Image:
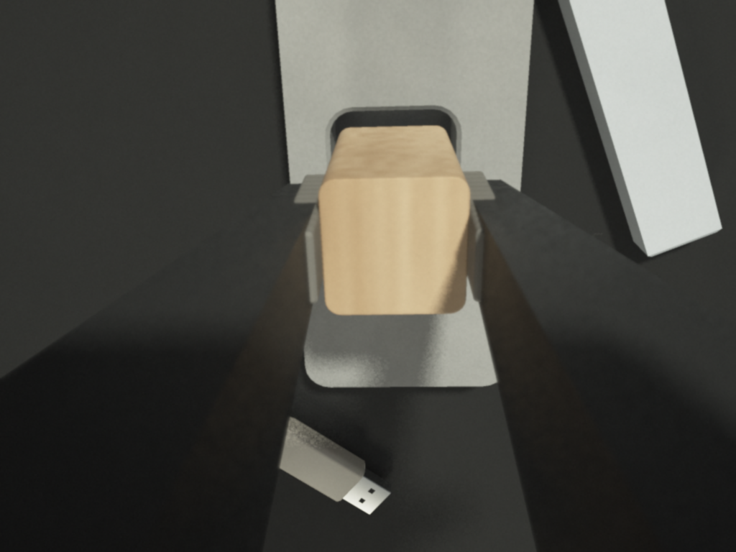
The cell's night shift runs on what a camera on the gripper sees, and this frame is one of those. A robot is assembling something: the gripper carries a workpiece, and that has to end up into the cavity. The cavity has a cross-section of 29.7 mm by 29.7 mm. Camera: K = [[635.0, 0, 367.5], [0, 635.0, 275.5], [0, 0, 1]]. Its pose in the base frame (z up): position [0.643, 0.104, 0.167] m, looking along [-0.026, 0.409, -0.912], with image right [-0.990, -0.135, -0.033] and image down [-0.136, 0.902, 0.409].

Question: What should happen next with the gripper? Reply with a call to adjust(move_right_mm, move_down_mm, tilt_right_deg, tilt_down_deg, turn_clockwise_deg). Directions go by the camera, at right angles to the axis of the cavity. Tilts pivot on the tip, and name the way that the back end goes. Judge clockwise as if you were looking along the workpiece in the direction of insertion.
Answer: adjust(0.1, 1.7, 0, 0, 0)

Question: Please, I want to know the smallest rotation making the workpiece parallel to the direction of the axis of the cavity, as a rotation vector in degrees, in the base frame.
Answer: [0, 0, 0]

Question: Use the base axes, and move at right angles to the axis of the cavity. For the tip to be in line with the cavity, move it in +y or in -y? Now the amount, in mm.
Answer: +y, 1.6 mm

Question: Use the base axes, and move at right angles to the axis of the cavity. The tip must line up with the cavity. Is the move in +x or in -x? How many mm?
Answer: -x, 0.4 mm

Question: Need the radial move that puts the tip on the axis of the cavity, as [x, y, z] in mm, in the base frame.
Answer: [-0.4, 1.6, 0.0]
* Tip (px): (393,180)
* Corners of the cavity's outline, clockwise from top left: (328,112), (457,109), (454,231), (334,233)
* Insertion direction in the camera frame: [0.03, -0.41, 0.91]
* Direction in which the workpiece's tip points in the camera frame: [0.03, -0.41, 0.91]
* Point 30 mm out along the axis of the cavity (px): (394,214)
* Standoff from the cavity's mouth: 11.2 mm
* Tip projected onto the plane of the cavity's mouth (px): (393,167)
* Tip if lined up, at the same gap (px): (393,187)
